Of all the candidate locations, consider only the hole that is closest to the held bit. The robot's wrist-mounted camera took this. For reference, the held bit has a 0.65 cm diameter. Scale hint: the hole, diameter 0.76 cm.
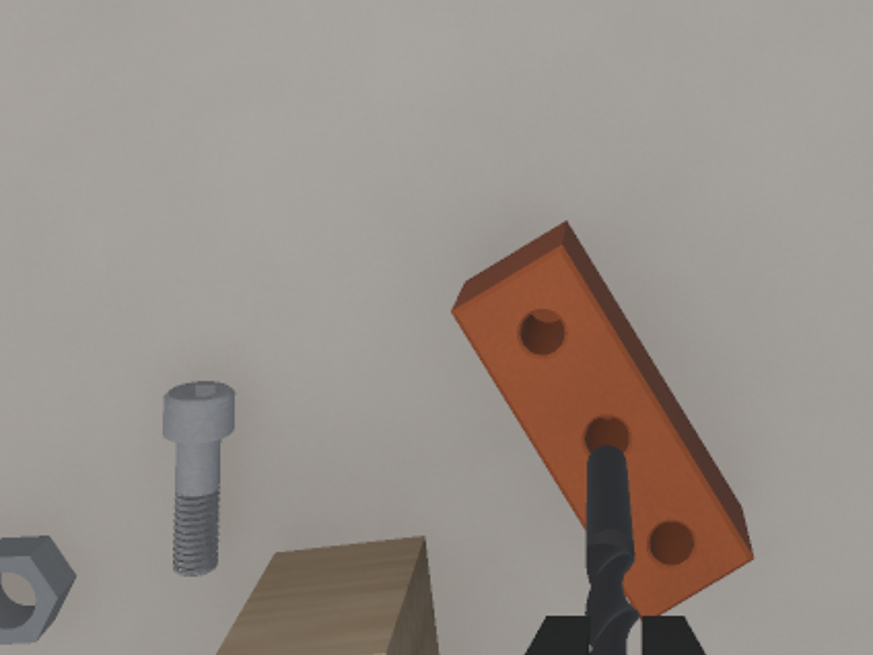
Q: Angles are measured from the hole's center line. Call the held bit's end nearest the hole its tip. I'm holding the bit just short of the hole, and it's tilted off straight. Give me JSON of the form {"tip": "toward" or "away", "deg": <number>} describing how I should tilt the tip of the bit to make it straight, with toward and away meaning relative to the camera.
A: {"tip": "toward", "deg": 4}
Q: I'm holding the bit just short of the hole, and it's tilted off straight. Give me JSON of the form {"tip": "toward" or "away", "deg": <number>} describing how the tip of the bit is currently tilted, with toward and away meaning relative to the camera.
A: {"tip": "away", "deg": 4}
